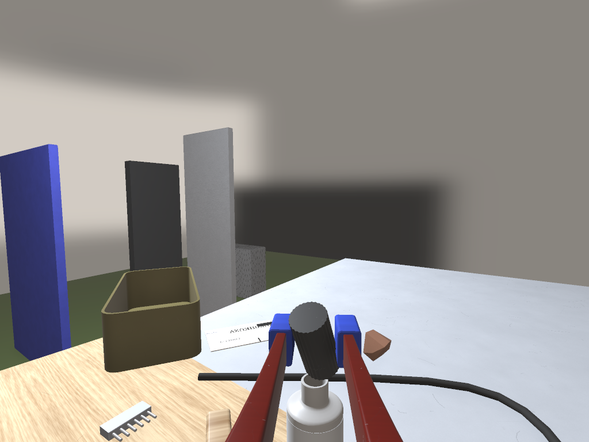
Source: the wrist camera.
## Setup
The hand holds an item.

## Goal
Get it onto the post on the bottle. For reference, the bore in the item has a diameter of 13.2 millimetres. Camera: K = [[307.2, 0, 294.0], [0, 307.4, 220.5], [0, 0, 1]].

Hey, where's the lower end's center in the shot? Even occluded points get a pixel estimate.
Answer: (322, 363)
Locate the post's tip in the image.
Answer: (314, 379)
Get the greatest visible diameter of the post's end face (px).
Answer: 27 px
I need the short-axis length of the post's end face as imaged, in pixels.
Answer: 16 px
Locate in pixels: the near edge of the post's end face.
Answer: (314, 388)
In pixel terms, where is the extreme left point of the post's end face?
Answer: (301, 379)
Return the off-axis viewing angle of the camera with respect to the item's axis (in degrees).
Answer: 37°
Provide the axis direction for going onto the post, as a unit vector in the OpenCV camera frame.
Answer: [0.01, 1.00, 0.08]
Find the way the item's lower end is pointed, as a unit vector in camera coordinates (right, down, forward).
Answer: [0.24, 0.85, 0.47]
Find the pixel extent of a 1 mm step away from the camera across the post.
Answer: 1.3
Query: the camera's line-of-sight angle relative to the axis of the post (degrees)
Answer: 58°
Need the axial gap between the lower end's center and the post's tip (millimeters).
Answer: 8.3 mm
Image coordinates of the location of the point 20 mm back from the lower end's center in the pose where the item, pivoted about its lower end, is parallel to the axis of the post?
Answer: (322, 321)
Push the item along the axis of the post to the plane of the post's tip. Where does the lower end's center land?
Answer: (322, 380)
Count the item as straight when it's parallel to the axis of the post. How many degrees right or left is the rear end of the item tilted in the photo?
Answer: 12° left.
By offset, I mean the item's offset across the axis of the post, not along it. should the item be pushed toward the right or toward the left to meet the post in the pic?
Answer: toward the left
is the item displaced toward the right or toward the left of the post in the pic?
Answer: toward the right
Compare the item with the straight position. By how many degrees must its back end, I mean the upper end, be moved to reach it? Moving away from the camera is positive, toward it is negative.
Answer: +25°
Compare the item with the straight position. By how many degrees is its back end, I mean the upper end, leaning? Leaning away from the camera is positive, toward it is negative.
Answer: -25°
